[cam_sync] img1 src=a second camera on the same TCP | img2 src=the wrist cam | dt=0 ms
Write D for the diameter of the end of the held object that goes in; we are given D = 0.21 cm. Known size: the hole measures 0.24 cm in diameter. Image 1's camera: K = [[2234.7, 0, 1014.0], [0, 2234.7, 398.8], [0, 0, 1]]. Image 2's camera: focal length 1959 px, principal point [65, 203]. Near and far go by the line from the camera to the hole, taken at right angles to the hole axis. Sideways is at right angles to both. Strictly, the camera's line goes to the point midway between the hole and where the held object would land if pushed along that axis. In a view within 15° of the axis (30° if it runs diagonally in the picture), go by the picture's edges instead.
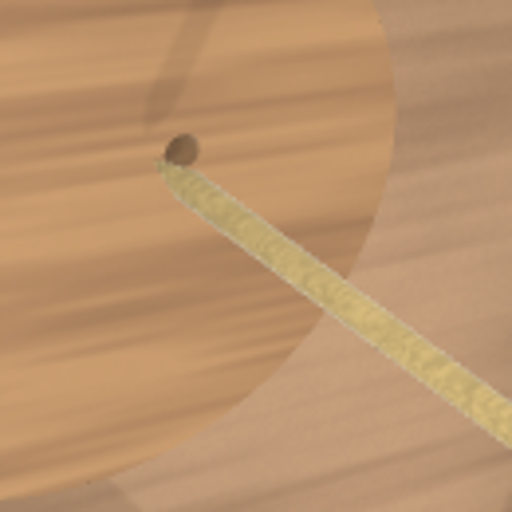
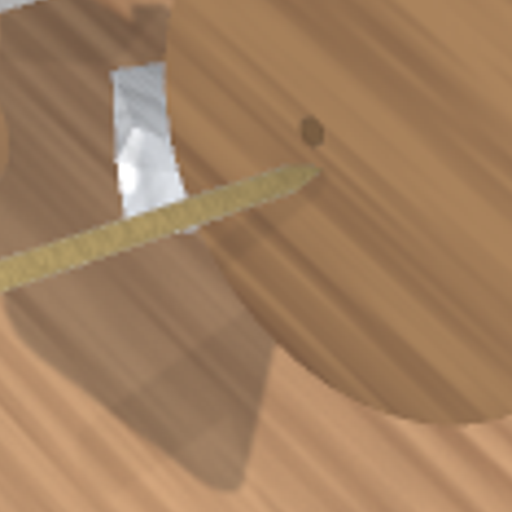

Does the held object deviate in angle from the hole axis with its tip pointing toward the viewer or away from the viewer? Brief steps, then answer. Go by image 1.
If it were straight, the held object would be seen about 42° from end-on
It's seen about 46° from end-on
Its back end leans 46 - 42 = 4° away from the viewer, so its tip points toward the viewer
Answer: toward
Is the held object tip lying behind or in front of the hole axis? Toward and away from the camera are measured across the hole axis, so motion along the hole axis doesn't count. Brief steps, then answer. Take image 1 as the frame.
Image 1: tip at [156, 162], hole at [182, 151]
Image 2: tip at [320, 168], hole at [311, 131]
Let g be the gap along the axis, d the offset away from image 1's camera, and s the offset downward in image 1
s ≈ 1.5 mm
In image 1 it looks -0.7 mm out along the axis: 0.67 g + 0.74 d - 0.01 s = -0.7
In image 2 it looks 2.8 mm across the axis (down is positive): -0.99 d + 0.16 s = 2.8
Solving: g = 1.8 mm, d = -2.6 mm
Answer: in front
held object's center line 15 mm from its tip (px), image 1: [314, 279]
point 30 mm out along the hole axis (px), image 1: [478, 390]
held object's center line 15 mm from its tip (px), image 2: [170, 219]
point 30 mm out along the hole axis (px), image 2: [12, 261]
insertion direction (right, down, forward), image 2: [0.73, -0.30, 0.61]
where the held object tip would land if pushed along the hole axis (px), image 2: [335, 161]
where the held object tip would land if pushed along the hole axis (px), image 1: [140, 149]
